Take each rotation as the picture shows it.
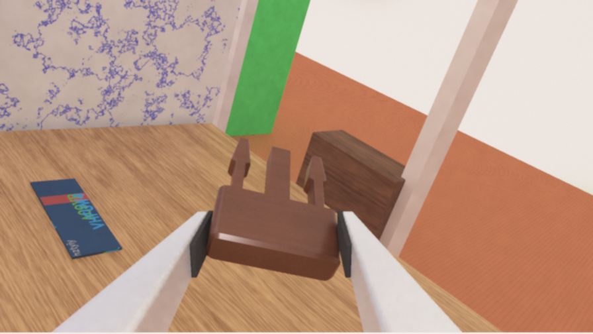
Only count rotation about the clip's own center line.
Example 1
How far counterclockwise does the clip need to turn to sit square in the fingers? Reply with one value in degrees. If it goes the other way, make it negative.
17
